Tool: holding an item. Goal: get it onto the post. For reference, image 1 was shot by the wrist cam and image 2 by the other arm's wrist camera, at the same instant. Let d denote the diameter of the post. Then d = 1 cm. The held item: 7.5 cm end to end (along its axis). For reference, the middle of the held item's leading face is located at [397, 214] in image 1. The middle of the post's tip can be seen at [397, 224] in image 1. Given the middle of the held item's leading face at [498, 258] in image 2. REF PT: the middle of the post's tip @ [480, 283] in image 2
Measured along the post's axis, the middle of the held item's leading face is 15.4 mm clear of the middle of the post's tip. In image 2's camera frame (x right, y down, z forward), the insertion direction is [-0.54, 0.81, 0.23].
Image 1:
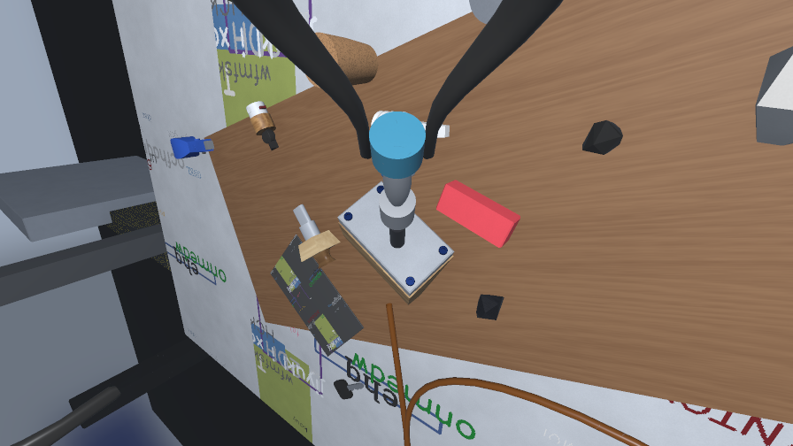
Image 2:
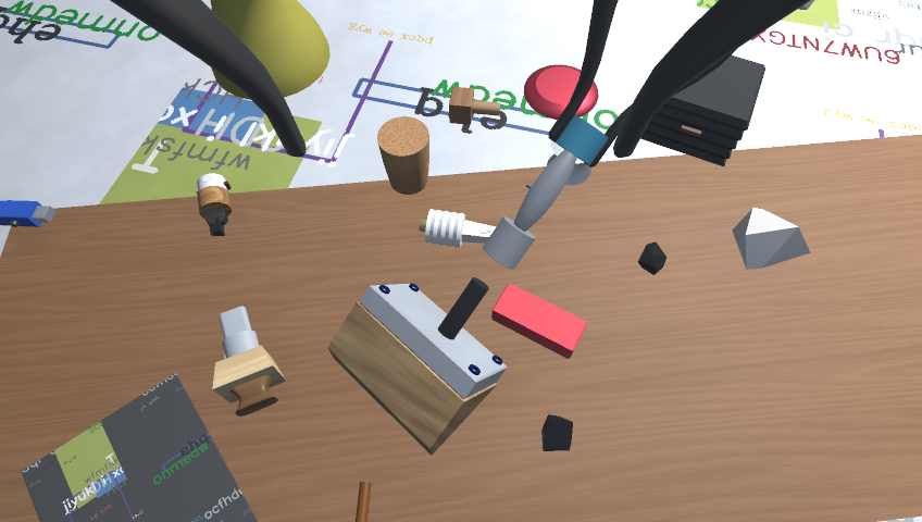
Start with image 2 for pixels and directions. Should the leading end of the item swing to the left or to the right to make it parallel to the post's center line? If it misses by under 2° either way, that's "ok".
ok

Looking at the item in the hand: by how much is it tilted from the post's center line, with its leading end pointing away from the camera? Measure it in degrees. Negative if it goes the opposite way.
0
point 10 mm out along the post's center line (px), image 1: [397, 218]
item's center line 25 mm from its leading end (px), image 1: [397, 194]
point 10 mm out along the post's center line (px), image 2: [492, 267]
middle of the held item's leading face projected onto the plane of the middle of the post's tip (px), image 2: [480, 283]
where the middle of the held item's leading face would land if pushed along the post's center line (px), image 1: [397, 224]
